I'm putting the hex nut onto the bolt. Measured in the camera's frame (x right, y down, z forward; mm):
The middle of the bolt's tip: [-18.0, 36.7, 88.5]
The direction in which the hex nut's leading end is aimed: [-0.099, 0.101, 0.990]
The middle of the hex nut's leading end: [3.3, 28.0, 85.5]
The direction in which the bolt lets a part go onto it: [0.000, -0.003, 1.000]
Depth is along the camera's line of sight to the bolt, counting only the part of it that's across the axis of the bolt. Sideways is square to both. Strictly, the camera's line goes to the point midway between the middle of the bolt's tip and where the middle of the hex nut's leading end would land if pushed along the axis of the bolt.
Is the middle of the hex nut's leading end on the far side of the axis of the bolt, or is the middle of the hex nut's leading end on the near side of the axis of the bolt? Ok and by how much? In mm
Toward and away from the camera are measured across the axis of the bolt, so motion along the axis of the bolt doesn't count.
Near side, 13.2 mm

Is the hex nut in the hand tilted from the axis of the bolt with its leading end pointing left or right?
Left

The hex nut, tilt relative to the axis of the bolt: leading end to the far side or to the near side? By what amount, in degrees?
Far side, 7°

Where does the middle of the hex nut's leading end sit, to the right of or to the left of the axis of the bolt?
Right
